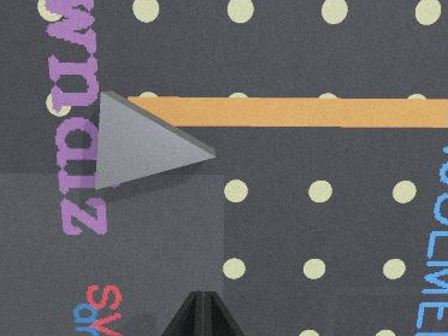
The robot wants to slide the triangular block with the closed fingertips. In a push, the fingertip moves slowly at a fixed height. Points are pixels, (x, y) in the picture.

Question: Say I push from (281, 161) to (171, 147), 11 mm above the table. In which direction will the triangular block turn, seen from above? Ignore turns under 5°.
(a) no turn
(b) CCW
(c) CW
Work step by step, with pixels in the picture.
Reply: In the picture, it goes mostly left.
The center of mass is at (141, 143).
The push's line passes through the center of mass.
Pushing left, through the center of mass, slides it with almost no turn.
Answer: a
